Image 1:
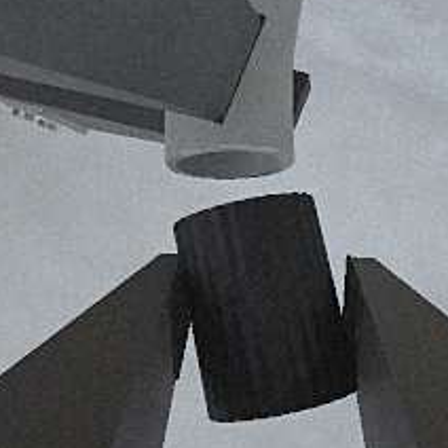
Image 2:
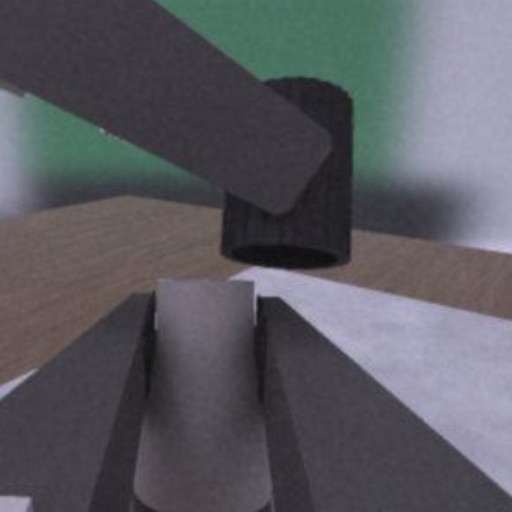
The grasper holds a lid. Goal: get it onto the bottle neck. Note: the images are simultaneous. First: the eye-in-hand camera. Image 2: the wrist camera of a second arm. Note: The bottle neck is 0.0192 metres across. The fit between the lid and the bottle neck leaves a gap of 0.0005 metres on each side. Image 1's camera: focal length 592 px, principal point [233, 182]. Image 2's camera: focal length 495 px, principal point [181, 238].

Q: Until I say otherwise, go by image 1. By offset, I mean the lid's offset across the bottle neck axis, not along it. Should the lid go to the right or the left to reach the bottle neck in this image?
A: The left
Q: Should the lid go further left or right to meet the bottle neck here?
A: left
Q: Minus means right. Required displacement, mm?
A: 1.9 mm
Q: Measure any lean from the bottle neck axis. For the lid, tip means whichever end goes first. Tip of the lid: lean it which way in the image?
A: Right
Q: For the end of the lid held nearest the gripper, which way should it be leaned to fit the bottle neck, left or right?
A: left
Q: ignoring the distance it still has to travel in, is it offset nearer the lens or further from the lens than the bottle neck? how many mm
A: further from the lens, 15.0 mm
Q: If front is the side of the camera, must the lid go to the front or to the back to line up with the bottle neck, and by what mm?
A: To the front, 15.0 mm.
